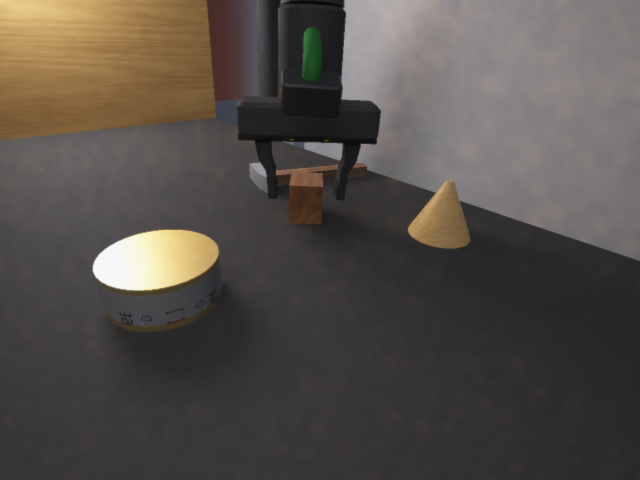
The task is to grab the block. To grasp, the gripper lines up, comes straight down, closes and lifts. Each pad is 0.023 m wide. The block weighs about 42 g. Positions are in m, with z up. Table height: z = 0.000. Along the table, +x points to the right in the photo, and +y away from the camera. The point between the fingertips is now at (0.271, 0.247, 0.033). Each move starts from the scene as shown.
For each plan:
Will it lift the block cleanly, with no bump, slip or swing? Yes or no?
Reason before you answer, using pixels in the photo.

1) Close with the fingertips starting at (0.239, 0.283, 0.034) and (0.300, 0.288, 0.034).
Open fingertips: (279, 182) and (332, 183)
Their height above the table: 0.034 m
Way in: clear.
The fingers overlap it by 0.010 m from their tips.
Width at the pads: 0.036 m
Once gripped, the pads press on it head-on.
Weight: about 42 g
Center of mass: (306, 197), 0.016 m horizontally from the middle of where it's gripped
The pads can hold that.
Answer: Yes

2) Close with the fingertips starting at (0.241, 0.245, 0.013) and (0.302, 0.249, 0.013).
Open fingertips: (277, 212) and (333, 213)
Their height above the table: 0.013 m
Way in: clear.
The fingers overlap it by 0.030 m from their tips.
Width at the pads: 0.035 m
Once gripped, the pads press on it head-on.
Weight: about 42 g
Center of mass: (306, 197), 0.020 m horizontally from the middle of where it's gripped
The pads can hold that.
Answer: Yes

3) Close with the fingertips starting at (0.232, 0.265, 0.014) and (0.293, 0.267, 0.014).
Open fingertips: (271, 204) and (325, 206)
Their height above the table: 0.014 m
Way in: clear.
The fingers overlap it by 0.030 m from their tips.
Width at the pads: 0.035 m
Once gripped, the pads press on it head-on.
Weight: about 42 g
Center of mass: (306, 197), 0.004 m horizontally from the middle of where it's gripped
The pads can hold that.
Answer: Yes

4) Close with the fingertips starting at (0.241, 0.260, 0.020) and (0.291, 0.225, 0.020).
Open fingertips: (278, 201) and (324, 216)
Their height above the table: 0.020 m
Way in: clear.
The fingers overlap it by 0.024 m from their tips.
They meet a corner or a slope.
That's too steep for friction to hold.
Answer: No

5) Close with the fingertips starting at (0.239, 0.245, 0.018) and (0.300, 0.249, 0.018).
Open fingertips: (276, 208) and (332, 208)
Their height above the table: 0.018 m
Way in: clear.
The fingers overlap it by 0.025 m from their tips.
Width at the pads: 0.035 m
Once gripped, the pads press on it head-on.
Weight: about 42 g
Center of mass: (306, 197), 0.020 m horizontally from the middle of where it's gripped
The pads can hold that.
Answer: Yes

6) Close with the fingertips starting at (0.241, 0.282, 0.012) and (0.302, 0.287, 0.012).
Open fingertips: (281, 201) and (332, 201)
Their height above the table: 0.012 m
Way in: clear.
The fingers overlap it by 0.032 m from their tips.
Width at the pads: 0.036 m
Once gripped, the pads press on it head-on.
Weight: about 42 g
Center of mass: (306, 197), 0.016 m horizontally from the middle of where it's gripped
The pads can hold that.
Answer: Yes

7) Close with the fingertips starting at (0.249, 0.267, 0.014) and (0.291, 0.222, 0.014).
Open fingertips: (286, 204) and (324, 223)
Their height above the table: 0.014 m
Way in: a finger hits the block at (294, 177).
Answer: No

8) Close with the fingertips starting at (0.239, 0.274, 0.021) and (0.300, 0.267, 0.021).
Open fingertips: (278, 195) and (331, 200)
Their height above the table: 0.021 m
Way in: clear.
The fingers overlap it by 0.023 m from their tips.
Width at the pads: 0.037 m
Once gripped, the pads press on it head-on.
Weight: about 42 g
Center of mass: (306, 197), 0.000 m horizontally from the middle of where it's gripped
The pads can hold that.
Answer: Yes
